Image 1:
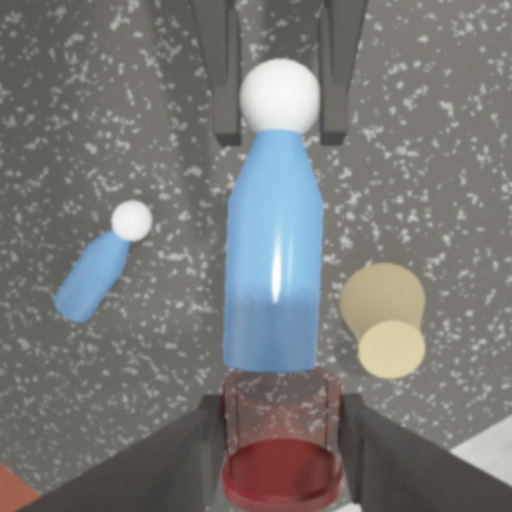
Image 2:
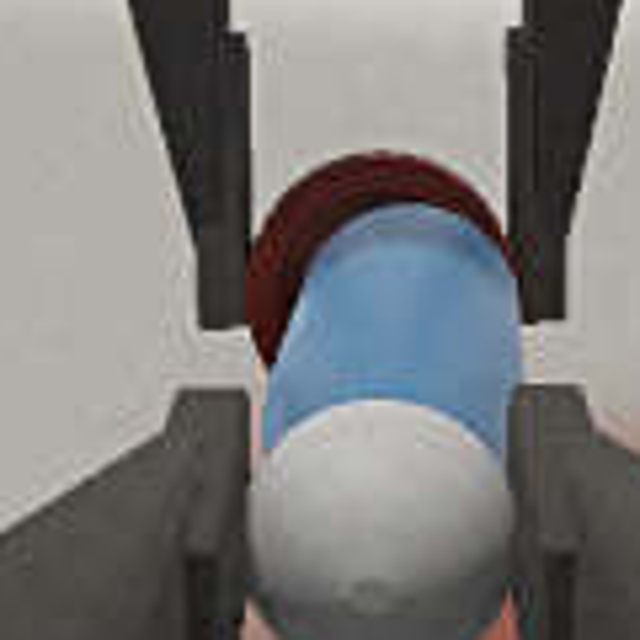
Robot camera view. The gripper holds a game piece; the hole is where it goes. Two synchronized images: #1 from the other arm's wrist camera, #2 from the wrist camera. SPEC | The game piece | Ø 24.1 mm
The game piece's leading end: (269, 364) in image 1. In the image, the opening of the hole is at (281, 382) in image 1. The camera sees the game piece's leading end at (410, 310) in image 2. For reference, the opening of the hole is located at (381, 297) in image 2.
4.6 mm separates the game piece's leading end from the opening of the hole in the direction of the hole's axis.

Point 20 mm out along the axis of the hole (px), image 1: (280, 308)
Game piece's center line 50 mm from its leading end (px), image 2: (390, 458)
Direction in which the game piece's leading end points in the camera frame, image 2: [0.08, -0.26, 0.96]
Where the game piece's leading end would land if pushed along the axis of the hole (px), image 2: (409, 307)
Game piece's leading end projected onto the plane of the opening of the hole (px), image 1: (269, 380)
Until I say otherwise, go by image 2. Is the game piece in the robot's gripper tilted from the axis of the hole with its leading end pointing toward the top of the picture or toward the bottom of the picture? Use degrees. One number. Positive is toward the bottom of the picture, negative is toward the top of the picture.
-11
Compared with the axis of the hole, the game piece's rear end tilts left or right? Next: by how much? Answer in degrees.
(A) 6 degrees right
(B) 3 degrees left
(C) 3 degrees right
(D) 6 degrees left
B
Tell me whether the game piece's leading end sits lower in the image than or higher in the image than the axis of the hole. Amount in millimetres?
Lower, 1.1 mm
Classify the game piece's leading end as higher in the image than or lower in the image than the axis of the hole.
Lower
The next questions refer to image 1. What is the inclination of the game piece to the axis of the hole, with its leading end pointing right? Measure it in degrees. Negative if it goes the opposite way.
-3
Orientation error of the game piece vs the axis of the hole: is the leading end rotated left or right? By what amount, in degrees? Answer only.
Left, 3 degrees
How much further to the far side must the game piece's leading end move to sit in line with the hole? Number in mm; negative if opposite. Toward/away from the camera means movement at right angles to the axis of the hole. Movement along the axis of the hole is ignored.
-1.2
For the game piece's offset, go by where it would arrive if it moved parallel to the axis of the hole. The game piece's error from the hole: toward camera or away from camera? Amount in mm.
Away from camera, 1.2 mm.
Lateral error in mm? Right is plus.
-3.1 mm
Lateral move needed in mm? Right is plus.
3.1 mm
